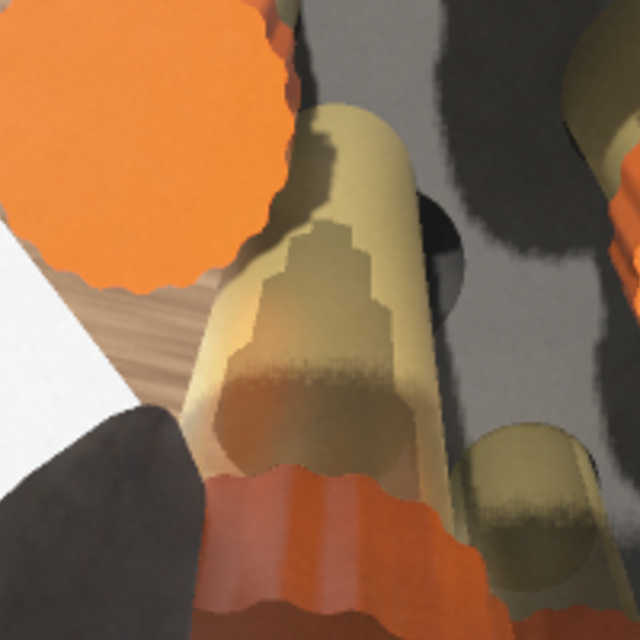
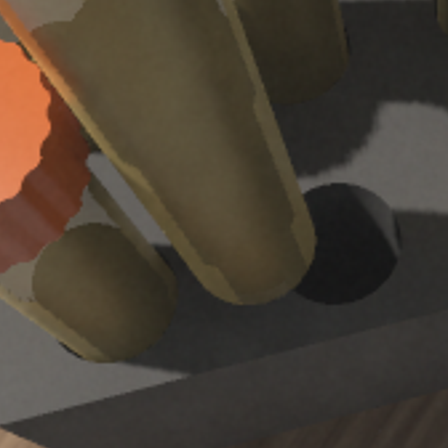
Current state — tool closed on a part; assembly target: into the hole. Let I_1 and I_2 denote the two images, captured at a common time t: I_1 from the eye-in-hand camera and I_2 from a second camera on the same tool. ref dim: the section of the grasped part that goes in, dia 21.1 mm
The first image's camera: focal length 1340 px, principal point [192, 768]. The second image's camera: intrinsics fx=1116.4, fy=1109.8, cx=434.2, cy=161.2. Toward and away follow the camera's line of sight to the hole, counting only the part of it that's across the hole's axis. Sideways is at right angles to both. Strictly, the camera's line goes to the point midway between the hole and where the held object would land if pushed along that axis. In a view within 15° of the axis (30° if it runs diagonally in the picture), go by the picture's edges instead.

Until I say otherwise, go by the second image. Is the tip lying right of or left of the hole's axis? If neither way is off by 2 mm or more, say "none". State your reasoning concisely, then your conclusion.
Tip at [253, 245], hole at [336, 242]
Gap along the axis ≈ 6.1 mm
Pushed straight in, it lands at [259, 256]
Its miss has a component of 76.9 px left
Scale that way ≈ 5.83 px/mm
Offset = 76.9 / 5.83 = 13.2 mm
Answer: left
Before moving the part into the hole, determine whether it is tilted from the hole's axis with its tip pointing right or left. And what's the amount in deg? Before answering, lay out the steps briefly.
Tip at [253, 245]
50 mm back along its center line: [186, 121]
If it were straight, that would be at [186, 121]
The difference has a component of 0.0 px right
At about 8.04 px/mm, that's 0.0 / 8.04 = 0.0 mm
Its rear end leans asin(0.0 / 50) = 0° that way
Answer: 0°
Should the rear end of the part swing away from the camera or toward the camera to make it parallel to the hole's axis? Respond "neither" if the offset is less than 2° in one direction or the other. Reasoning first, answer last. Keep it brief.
If it were straight, the part would be seen about 21° from end-on
It's seen about 21° from end-on
Its rear end leans 21 - 21 = 0°
Answer: neither
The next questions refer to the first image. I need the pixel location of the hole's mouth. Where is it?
[381, 272]
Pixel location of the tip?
[331, 193]
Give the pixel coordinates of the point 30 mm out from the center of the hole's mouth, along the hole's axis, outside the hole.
[383, 349]
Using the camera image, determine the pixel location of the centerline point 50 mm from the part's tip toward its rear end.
[320, 323]
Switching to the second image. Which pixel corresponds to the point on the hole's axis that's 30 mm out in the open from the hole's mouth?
[316, 178]
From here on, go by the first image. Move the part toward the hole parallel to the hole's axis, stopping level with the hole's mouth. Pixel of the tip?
[332, 181]
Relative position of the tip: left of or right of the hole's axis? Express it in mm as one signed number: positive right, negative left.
-7.3
